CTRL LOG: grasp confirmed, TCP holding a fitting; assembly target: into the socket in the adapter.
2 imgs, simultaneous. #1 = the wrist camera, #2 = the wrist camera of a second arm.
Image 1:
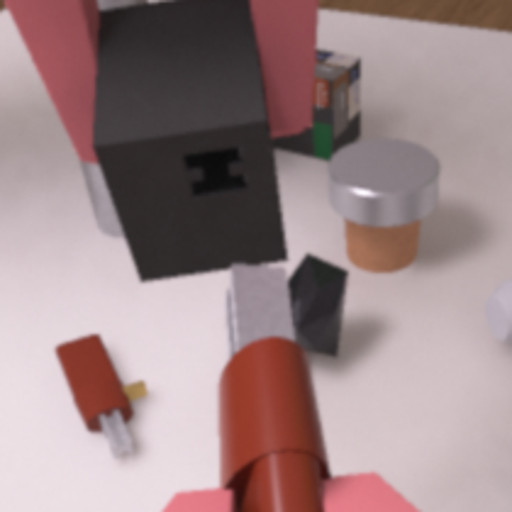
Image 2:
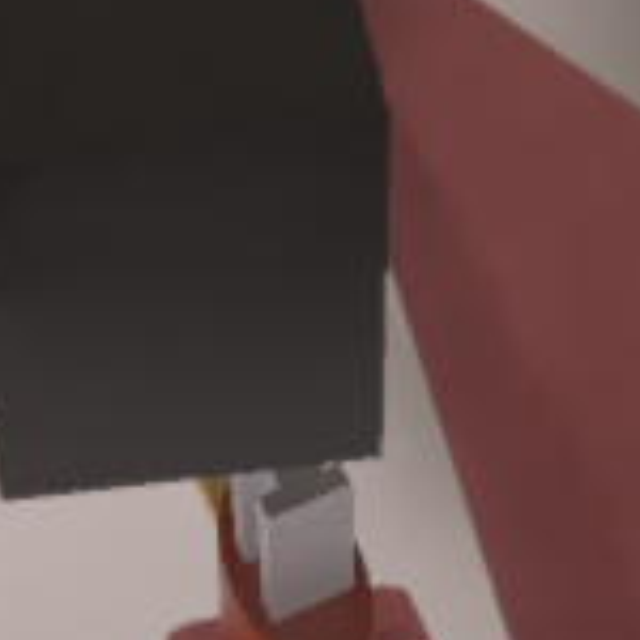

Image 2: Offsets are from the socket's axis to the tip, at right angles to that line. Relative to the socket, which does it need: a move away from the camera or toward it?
toward
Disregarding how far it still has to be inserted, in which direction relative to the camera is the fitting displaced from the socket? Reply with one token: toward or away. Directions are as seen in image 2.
away
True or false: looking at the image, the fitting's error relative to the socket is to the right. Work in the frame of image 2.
True
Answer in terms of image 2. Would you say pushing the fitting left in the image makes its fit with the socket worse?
No
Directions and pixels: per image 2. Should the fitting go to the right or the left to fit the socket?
It should go to the left.
